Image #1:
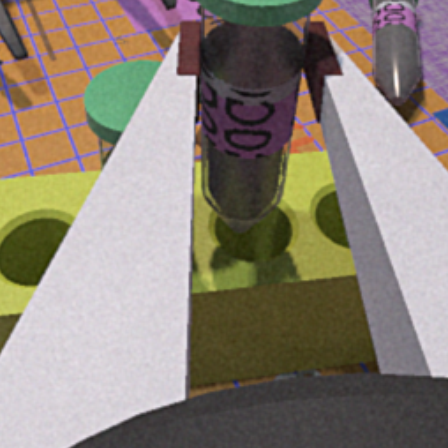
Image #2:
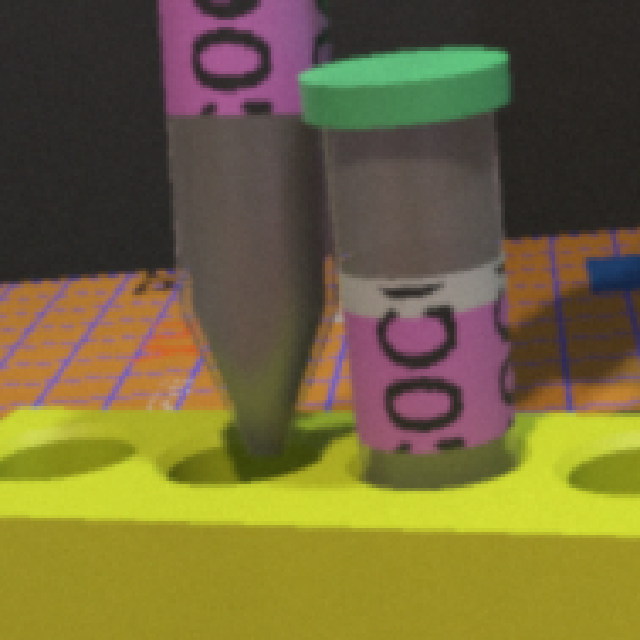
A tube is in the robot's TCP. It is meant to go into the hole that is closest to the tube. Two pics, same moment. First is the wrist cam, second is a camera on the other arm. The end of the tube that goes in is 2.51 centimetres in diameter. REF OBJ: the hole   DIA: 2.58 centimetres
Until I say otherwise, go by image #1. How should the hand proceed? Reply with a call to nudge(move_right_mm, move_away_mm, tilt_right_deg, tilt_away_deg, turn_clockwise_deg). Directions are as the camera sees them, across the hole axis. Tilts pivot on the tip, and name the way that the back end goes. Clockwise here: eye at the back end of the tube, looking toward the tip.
nudge(4.6, 0.8, 0, 8, 0)
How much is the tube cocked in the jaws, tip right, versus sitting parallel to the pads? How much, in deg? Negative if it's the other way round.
0
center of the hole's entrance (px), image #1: (253, 224)
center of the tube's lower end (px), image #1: (239, 223)
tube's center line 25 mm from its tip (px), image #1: (242, 179)
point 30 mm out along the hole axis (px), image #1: (259, 158)
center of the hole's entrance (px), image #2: (242, 454)
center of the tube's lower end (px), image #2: (267, 452)
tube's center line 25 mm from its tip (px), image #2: (259, 295)
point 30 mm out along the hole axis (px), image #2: (215, 271)
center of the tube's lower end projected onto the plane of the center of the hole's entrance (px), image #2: (267, 455)
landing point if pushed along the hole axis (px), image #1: (239, 225)
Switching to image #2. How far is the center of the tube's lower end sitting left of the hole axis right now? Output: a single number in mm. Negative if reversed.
-4
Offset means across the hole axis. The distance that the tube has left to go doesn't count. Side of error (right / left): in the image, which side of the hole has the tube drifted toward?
Right
